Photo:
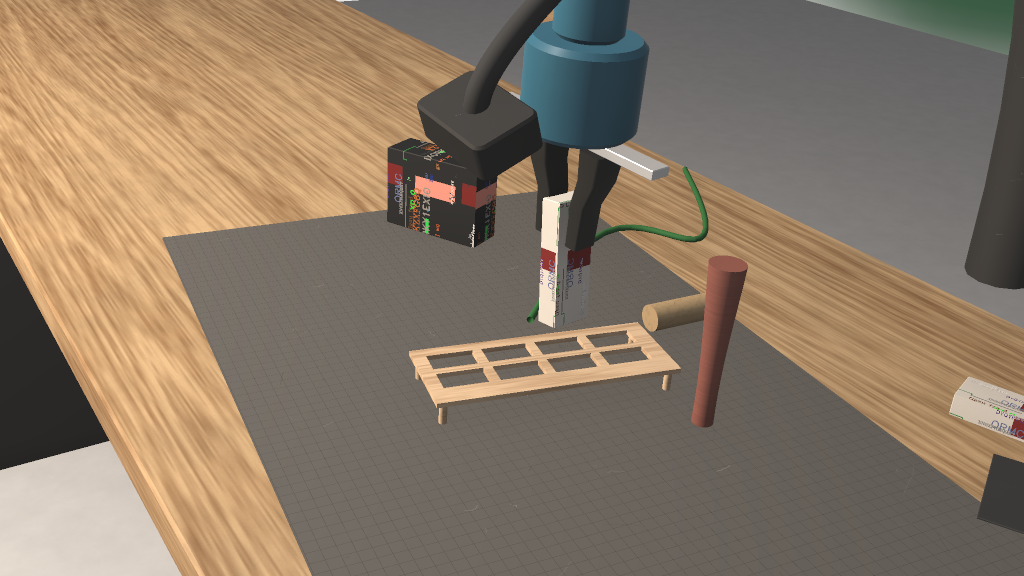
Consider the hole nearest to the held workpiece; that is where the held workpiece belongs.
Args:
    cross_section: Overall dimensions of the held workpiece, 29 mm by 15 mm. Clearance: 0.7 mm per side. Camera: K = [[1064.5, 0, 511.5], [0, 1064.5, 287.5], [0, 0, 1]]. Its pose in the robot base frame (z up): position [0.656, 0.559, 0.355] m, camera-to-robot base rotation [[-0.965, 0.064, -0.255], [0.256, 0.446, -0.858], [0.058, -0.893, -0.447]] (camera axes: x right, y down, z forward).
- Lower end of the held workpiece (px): [562, 319]
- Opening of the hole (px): [560, 345]
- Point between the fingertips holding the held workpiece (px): [564, 236]
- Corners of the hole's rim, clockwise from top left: [533, 342], [577, 336], [587, 348], [543, 354]
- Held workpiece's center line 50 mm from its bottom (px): [566, 245]
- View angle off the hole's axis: 60.6°
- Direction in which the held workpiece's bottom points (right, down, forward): [-0.02, 0.93, 0.37]
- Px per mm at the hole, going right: 1.6
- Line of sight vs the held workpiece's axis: 66.9°
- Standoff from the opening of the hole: 17.1 mm
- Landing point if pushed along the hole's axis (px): [560, 342]
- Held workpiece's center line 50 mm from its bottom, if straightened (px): [569, 248]

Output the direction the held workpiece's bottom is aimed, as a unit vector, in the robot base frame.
[-0.01, 0.09, -1.00]

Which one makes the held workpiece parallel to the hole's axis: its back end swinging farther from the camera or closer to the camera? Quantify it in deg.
Closer, 4.9°

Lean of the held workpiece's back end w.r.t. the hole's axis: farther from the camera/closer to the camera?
Farther

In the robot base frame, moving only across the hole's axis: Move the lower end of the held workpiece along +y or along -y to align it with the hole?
+y

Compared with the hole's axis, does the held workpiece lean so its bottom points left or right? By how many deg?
Right, 2.4°

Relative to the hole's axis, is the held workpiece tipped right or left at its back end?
Left

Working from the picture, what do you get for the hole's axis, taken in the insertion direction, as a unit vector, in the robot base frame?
[0.00, 0.00, -1.00]

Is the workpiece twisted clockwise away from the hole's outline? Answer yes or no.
No

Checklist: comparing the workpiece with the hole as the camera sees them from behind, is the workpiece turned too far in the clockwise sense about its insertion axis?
No

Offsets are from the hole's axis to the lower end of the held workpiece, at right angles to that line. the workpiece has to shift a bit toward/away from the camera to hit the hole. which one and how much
toward, 3.5 mm

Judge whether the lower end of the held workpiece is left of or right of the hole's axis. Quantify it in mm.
0.0 mm
